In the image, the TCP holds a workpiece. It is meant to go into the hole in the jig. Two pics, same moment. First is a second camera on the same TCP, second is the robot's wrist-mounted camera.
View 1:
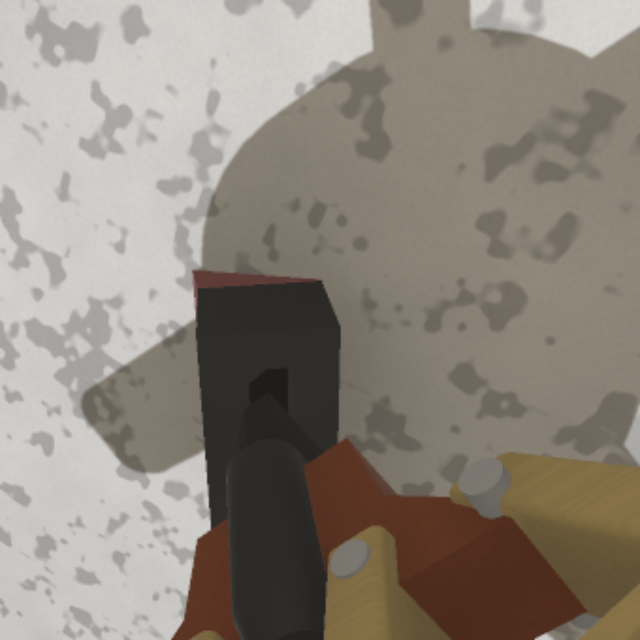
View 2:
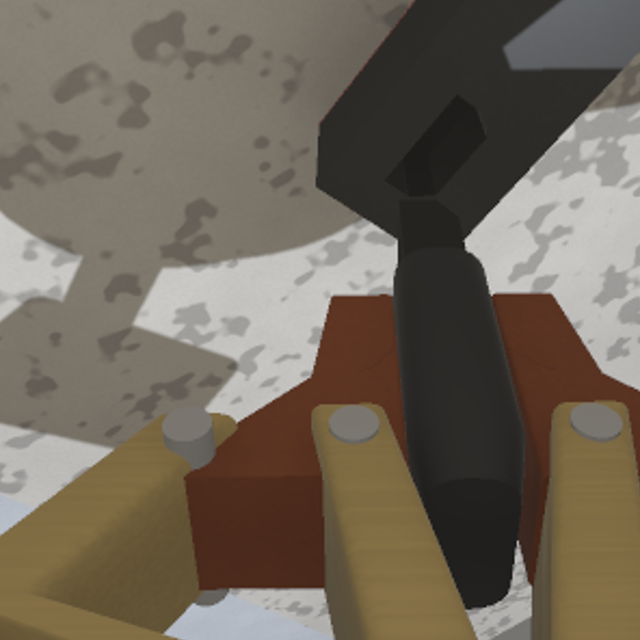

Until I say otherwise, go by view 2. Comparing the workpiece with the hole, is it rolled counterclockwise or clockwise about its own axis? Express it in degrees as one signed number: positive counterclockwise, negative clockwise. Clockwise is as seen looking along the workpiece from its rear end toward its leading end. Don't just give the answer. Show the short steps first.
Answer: Across its leading end, its midline runs from (397, 255) to (456, 255)
Matched to the hole, that would run from (403, 240) to (449, 270)
So it's rolled about 37° counterclockwise
Final answer: 37
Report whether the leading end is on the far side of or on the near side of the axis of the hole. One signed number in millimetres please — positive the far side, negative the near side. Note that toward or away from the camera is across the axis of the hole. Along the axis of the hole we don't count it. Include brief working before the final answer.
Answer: View 2: leading end at (426, 255), hole at (440, 153)
View 1: leading end at (283, 444), hole at (272, 412)
Let g be the gap along the axis, d the offset away from view 2's camera, and s the offset to the right in view 2
s ≈ -5.3 mm
In view 2 it looks 13.9 mm out along the axis: 0.43 g + 0.9 d + 0.04 s = 13.9
In view 1 it looks 5.5 mm out along the axis: 0.48 g - 0.64 d + 0.6 s = 5.5
Solving: g = 23.8 mm, d = 4.3 mm
Final answer: 4.3
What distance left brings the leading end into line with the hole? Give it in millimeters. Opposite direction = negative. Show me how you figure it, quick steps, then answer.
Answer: Leading end at (426, 255), hole at (440, 153)
Gap along the axis ≈ 23.7 mm
Pushed straight in, it lands at (414, 182)
Its miss has a component of 31.8 px left
Scale that way ≈ 6.02 px/mm
Offset = 31.8 / 6.02 = 5.3 mm
Final answer: -5.3
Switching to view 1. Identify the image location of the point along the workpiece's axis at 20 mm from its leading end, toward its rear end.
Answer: (296, 515)
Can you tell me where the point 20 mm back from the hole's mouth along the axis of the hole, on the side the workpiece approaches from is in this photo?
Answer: (281, 467)
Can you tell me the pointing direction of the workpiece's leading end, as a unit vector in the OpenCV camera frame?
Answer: [0.00, -0.47, 0.88]
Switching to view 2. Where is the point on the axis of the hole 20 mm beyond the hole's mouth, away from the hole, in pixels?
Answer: (454, 210)
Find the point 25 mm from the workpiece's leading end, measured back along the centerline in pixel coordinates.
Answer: (442, 367)
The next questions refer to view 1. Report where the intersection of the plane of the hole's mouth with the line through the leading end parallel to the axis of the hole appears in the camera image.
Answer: (272, 381)
